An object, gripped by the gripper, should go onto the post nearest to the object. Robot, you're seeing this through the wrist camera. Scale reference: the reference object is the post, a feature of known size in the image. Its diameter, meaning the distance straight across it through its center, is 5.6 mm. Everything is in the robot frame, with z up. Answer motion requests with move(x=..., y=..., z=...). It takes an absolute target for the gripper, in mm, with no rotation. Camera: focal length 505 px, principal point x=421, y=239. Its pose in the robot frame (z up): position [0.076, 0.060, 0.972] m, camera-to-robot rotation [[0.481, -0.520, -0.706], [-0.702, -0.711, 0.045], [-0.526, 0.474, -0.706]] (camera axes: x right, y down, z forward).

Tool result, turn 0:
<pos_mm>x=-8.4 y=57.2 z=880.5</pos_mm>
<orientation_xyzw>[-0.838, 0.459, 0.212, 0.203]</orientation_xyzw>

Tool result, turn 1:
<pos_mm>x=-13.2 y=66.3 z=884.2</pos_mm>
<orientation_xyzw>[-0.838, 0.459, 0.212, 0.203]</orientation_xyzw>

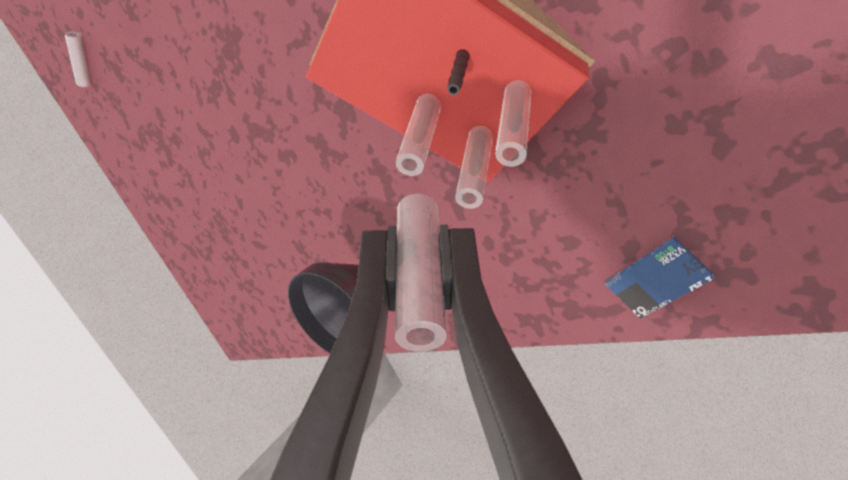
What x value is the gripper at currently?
-13.2 mm
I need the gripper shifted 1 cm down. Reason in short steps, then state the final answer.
Now at x=-13.2 y=66.3 z=884.2
Move by x=0.0 y=0.0 z=-10.0
x: -13.2 + 0.0 = -13.2
y: 66.3 + 0.0 = 66.3
z: 884.2 - 10.0 = 874.2
So: move(x=-13.2, y=66.3, z=874.2)
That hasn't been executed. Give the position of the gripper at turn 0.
x=-8.4 y=57.2 z=880.5
